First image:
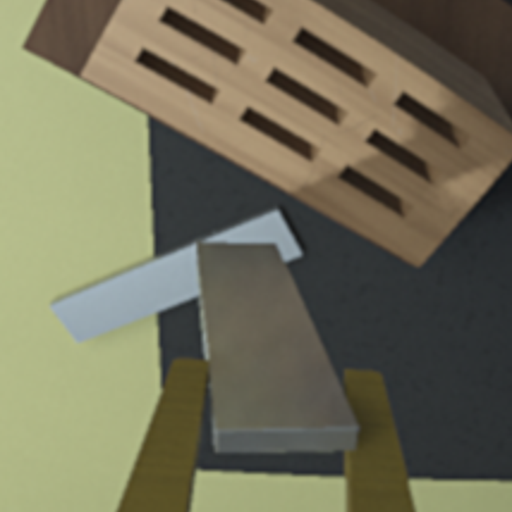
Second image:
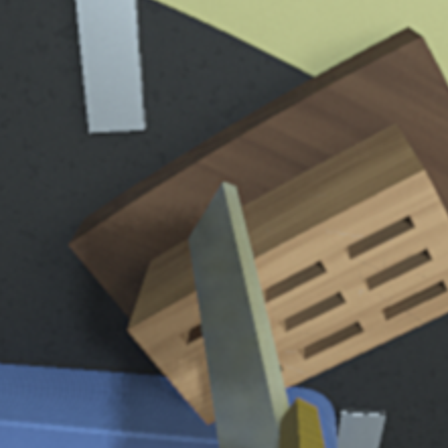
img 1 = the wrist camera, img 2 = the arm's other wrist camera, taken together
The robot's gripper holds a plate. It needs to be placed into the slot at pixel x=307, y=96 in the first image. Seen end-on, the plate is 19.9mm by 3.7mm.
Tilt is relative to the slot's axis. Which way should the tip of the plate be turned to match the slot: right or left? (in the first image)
Right

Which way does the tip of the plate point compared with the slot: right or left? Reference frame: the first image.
Left

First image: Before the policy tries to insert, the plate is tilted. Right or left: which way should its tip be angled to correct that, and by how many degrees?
Right, 7 degrees

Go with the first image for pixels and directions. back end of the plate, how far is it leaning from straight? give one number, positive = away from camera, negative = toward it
-16°

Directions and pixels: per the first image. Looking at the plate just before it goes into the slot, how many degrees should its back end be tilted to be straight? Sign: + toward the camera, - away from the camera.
-16°

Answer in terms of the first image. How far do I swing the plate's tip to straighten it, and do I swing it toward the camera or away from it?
16°, toward the camera

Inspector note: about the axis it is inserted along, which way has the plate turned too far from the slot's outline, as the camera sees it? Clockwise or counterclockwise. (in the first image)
counterclockwise

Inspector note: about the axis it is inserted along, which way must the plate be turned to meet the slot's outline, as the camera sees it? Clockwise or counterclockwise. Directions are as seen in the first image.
clockwise

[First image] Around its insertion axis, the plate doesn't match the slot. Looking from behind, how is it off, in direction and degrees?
Counter-clockwise by 29°

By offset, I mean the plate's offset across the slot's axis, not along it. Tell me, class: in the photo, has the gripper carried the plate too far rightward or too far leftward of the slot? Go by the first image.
It has carried it too far leftward.

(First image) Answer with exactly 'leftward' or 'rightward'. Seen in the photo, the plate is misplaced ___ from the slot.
leftward

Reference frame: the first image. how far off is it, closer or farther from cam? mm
farther, 39.7 mm

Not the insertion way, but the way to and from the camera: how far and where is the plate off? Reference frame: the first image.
39.7 mm too far from the camera
